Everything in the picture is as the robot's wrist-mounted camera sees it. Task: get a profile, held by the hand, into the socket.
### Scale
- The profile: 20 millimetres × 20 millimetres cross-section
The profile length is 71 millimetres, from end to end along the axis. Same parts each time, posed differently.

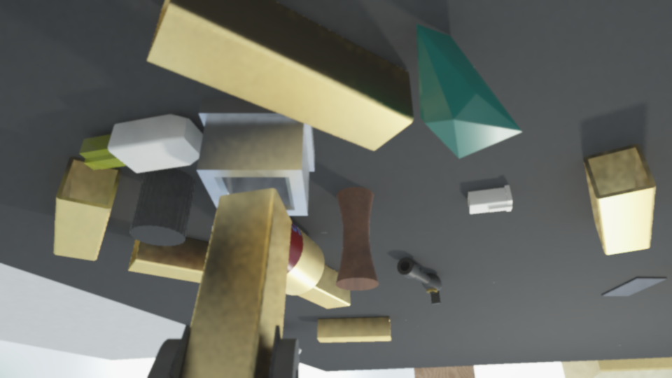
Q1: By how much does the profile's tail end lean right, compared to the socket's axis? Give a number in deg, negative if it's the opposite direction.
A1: -2
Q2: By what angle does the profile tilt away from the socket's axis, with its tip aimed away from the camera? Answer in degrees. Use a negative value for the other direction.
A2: 12
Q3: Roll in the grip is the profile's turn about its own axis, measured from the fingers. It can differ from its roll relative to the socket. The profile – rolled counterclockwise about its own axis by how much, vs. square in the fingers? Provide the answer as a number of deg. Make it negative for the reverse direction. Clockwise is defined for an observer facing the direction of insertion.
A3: 12
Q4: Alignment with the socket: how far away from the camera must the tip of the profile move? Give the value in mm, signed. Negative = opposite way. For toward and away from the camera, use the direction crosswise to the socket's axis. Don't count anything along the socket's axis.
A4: -2.2
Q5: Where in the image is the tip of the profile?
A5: (256, 210)
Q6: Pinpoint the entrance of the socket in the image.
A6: (257, 195)
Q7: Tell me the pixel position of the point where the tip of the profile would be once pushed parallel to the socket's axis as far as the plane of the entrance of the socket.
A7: (257, 197)
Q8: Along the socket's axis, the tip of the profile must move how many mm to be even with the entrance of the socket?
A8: 4.8 mm

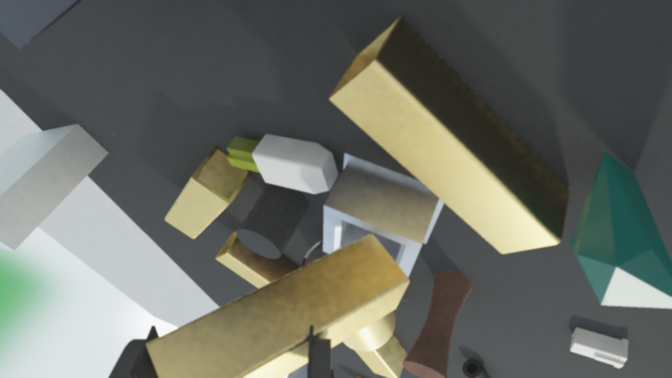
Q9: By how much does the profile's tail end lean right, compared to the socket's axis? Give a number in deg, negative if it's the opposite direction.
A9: -33
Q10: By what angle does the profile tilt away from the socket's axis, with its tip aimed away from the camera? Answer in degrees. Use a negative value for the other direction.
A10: 8
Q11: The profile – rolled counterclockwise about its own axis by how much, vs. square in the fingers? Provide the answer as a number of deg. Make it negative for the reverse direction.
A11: -13
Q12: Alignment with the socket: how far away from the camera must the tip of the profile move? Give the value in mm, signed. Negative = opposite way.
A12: 4.3
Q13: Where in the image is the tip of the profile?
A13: (383, 271)
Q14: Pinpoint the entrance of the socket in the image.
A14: (367, 248)
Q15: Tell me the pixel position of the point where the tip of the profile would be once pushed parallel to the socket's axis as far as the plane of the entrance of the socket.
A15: (390, 252)
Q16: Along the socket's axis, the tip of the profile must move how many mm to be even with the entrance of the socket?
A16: 7.5 mm

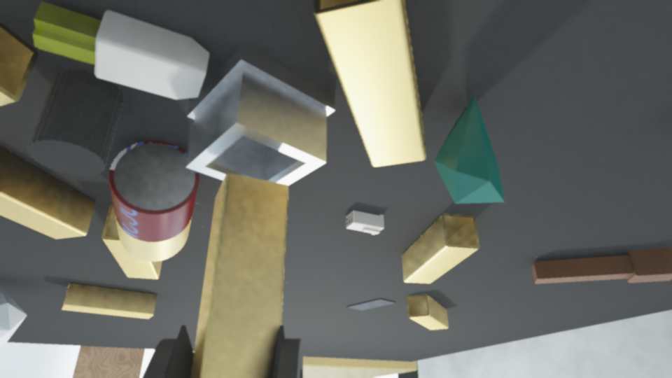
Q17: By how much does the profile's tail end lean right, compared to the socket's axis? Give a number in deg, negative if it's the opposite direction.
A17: 0
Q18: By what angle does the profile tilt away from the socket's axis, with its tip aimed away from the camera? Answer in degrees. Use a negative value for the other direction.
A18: 0
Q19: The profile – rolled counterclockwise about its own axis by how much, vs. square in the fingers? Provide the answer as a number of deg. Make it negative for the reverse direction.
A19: -24
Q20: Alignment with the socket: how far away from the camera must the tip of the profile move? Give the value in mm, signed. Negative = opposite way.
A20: -2.9
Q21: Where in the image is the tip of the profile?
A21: (251, 192)
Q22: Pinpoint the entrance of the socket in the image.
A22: (255, 164)
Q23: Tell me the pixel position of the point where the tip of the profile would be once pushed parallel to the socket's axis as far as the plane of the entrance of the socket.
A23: (253, 169)
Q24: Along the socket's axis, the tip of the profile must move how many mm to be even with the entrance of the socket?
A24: 8.9 mm

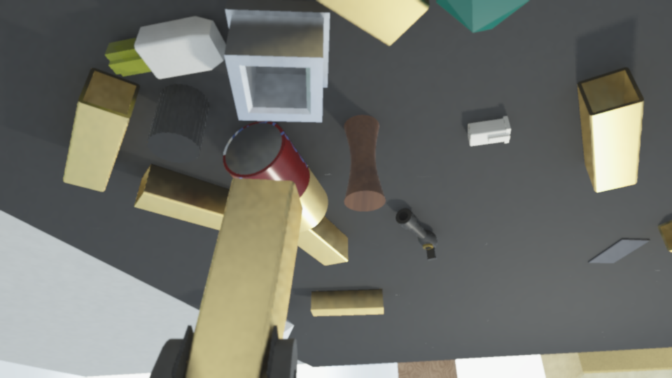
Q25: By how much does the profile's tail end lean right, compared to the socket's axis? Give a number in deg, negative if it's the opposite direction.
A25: -5
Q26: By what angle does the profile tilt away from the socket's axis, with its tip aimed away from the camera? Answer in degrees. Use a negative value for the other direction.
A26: -4
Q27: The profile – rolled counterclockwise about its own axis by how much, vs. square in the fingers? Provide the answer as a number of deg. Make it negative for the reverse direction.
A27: 5
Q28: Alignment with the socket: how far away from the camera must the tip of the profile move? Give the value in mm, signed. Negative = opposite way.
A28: -4.8
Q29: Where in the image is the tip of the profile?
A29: (269, 195)
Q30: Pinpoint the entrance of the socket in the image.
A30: (277, 91)
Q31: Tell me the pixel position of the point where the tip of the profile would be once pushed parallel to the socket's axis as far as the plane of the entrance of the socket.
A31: (277, 100)
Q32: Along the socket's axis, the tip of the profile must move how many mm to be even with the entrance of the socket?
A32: 41.4 mm

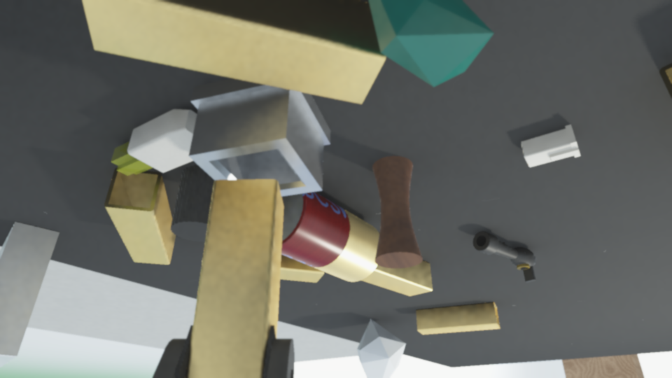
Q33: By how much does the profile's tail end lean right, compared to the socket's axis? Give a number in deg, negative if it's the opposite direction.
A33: 1
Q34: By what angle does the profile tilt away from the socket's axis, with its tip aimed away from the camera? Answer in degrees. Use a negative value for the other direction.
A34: 1
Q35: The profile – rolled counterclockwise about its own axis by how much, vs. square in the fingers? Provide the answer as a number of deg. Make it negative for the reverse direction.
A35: 0
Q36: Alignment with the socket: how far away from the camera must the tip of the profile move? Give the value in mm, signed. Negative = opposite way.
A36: -1.3
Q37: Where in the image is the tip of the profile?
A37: (250, 194)
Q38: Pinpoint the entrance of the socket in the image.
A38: (259, 174)
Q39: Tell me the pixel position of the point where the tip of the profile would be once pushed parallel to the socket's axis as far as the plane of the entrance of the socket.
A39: (253, 175)
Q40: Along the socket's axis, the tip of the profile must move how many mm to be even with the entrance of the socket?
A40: 7.5 mm

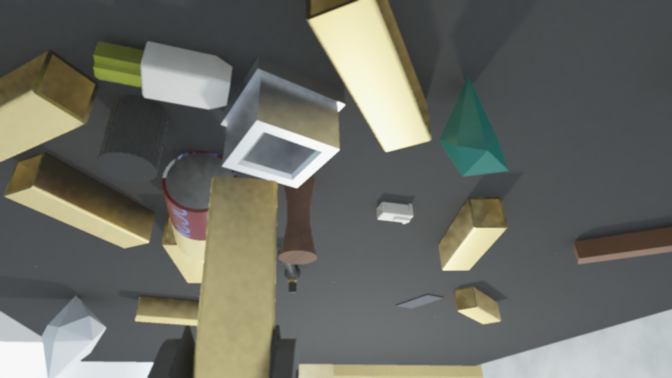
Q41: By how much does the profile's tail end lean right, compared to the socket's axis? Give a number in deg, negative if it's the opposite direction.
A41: 2
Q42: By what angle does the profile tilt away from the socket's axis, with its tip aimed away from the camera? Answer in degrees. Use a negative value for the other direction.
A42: -2
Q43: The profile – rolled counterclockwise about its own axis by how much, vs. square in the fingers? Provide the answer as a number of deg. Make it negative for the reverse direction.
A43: -12
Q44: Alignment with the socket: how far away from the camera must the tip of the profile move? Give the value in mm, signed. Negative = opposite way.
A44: 12.6
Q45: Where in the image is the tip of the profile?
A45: (244, 193)
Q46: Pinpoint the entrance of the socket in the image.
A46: (279, 158)
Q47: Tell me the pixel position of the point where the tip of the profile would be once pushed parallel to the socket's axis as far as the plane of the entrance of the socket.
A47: (249, 135)
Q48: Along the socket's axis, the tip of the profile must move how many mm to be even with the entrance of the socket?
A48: 23.1 mm

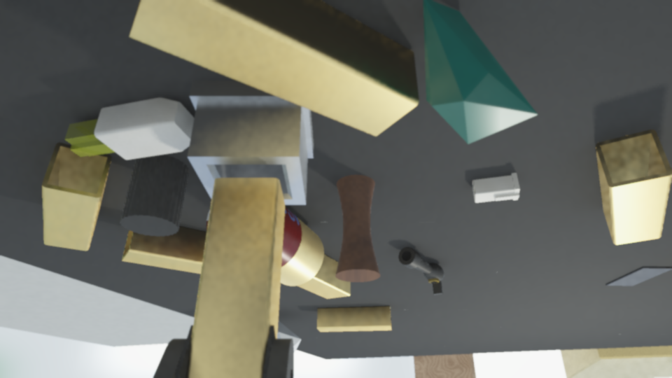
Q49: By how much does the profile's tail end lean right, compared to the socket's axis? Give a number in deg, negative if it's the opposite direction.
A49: 0
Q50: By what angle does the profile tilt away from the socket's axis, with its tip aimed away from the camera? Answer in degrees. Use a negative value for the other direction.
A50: 0
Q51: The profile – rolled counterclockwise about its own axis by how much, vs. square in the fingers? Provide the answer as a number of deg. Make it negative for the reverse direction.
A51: 0
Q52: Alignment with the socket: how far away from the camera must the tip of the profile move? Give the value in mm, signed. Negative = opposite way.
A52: 0.0
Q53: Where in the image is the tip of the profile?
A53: (251, 192)
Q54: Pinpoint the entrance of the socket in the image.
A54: (252, 183)
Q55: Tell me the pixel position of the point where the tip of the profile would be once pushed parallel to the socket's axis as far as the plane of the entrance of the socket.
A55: (252, 183)
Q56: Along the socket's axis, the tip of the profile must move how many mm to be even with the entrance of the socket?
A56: 3.6 mm

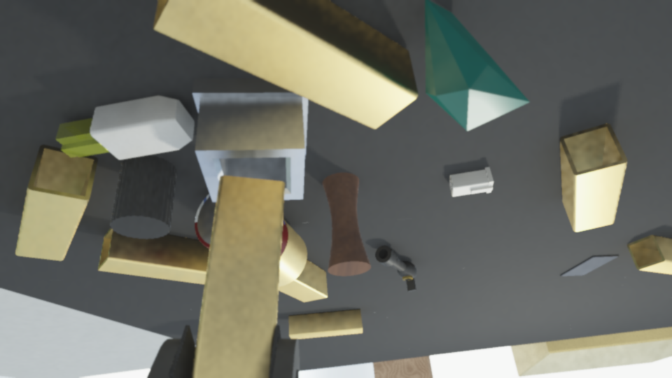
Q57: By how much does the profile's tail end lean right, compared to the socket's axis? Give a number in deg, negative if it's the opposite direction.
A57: -4
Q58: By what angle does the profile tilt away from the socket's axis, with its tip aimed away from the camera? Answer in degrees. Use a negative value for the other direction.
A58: -2
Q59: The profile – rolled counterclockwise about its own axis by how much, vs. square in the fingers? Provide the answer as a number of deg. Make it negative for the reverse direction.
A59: -13
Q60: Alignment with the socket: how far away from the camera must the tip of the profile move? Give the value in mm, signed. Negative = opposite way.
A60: 2.3
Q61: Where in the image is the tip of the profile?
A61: (251, 192)
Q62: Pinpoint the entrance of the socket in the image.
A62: (254, 177)
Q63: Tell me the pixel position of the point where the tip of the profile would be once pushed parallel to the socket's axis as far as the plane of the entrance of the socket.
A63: (251, 174)
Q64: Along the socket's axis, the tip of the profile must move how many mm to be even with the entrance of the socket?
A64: 7.1 mm
